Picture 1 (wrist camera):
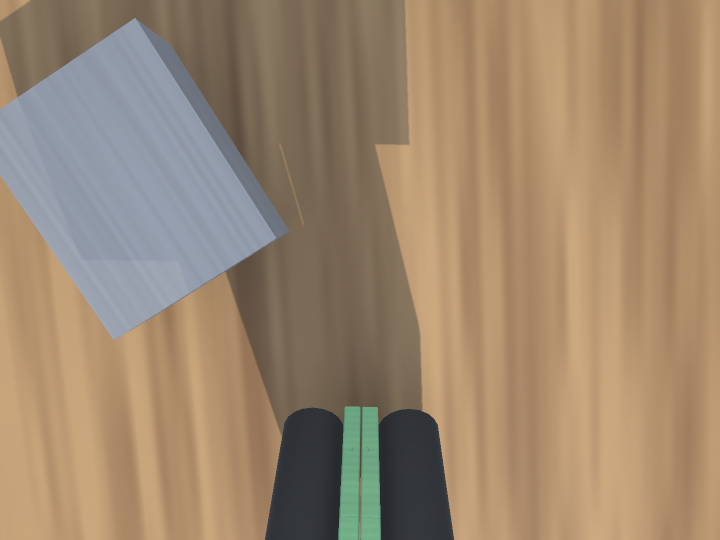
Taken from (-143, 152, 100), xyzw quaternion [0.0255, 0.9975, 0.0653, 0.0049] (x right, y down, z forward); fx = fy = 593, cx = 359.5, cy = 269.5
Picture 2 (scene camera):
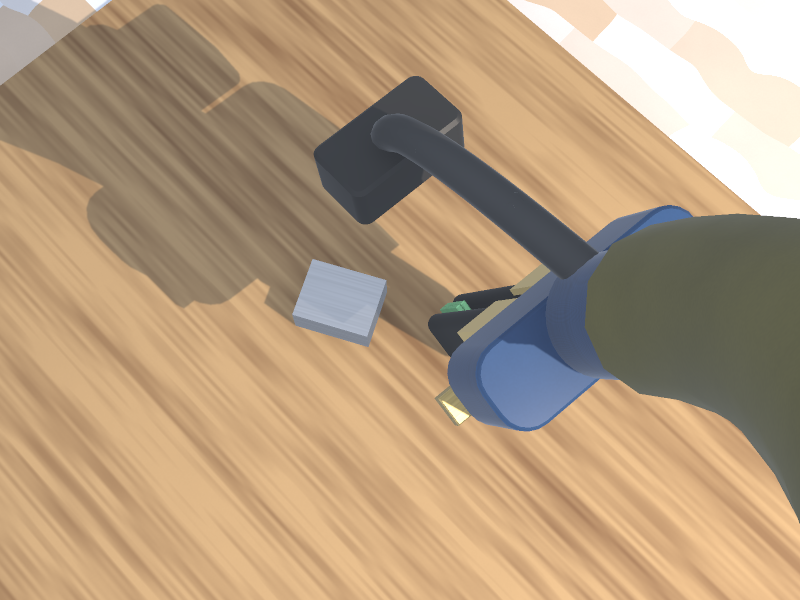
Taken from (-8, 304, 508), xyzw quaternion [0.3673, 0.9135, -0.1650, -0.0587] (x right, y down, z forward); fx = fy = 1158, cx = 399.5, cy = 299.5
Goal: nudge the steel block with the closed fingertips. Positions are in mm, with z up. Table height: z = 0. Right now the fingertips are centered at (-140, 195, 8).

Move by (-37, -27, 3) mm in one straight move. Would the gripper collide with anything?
No.

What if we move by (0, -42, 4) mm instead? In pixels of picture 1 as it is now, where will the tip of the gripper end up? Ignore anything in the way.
(345, 201)
